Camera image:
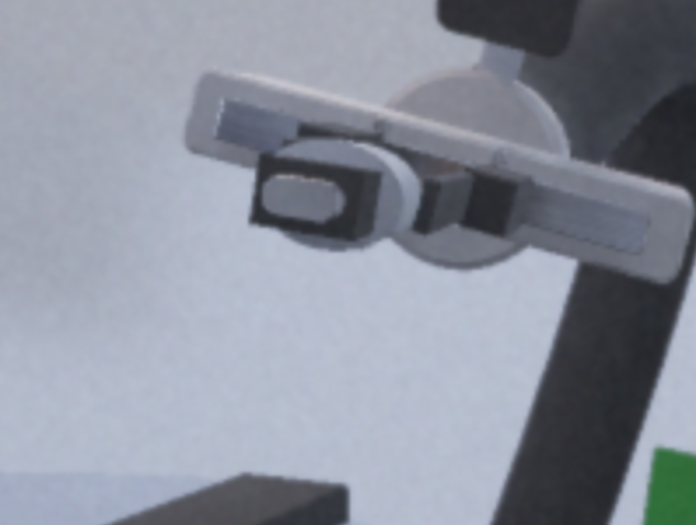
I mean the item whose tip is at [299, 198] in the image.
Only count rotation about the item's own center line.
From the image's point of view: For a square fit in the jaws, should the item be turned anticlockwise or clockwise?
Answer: Clockwise
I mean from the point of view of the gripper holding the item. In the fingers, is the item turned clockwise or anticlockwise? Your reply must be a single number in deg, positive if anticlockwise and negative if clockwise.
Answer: -6
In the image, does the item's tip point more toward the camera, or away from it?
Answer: Toward
